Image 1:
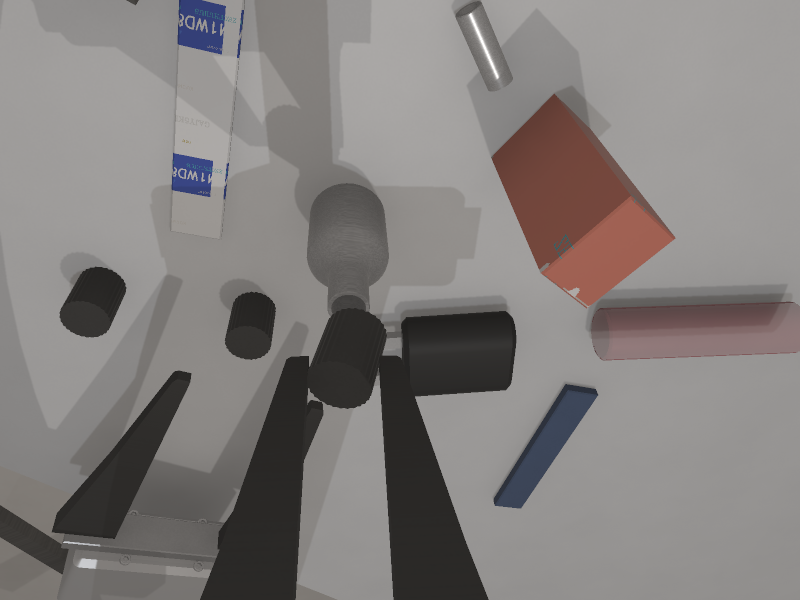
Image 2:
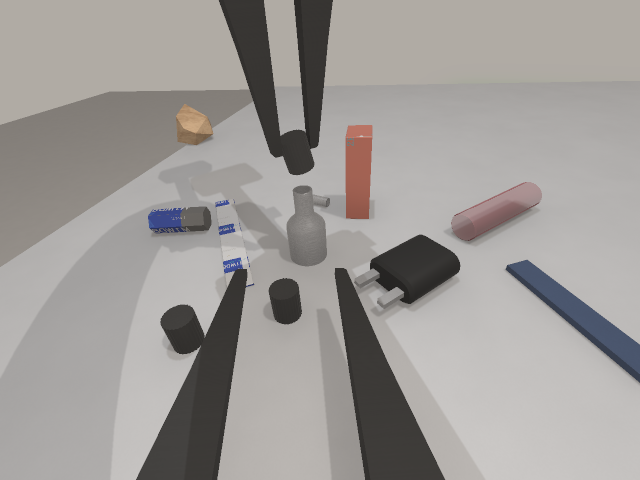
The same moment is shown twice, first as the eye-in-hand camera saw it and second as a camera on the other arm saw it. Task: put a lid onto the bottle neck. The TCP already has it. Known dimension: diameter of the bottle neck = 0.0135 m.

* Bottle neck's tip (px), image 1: (348, 308)
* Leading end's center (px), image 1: (356, 331)
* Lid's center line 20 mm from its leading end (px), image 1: (340, 380)
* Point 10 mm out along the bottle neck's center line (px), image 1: (348, 329)
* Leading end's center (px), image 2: (301, 167)
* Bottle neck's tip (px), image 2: (302, 189)
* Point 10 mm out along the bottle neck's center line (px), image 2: (301, 176)
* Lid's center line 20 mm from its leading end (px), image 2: (292, 140)
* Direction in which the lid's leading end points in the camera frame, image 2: [0.24, 0.69, 0.68]
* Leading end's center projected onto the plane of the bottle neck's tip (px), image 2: (303, 187)
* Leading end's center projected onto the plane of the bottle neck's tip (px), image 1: (355, 301)
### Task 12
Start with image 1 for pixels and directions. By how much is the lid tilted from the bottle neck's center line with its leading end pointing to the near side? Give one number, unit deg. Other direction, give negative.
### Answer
+1
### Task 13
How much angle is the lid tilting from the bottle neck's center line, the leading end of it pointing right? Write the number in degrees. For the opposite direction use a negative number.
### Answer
+14
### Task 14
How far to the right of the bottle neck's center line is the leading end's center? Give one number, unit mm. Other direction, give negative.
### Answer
+2.3
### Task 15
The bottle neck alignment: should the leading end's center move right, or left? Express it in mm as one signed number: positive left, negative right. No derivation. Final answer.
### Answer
+2.3
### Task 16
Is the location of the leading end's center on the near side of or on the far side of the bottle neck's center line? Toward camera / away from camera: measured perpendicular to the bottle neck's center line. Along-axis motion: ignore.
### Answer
Near side
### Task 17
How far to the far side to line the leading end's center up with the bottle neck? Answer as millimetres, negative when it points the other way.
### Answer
+2.9
